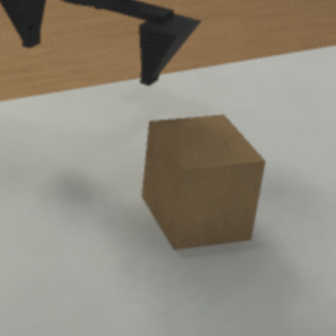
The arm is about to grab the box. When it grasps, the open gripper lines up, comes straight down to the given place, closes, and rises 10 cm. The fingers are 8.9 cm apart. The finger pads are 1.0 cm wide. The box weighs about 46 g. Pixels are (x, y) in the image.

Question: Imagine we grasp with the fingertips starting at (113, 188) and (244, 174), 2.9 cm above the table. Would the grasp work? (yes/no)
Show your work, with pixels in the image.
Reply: Way in: clear.
The fingers overlap it by 2.9 cm from their tips.
Width at the pads: 5.1 cm
Once gripped, the pads press on it head-on.
Weight: about 46 g
Center of mass: (199, 180), 0.2 cm horizontally from the middle of where it's gripped
The pads can hold that.
Answer: yes
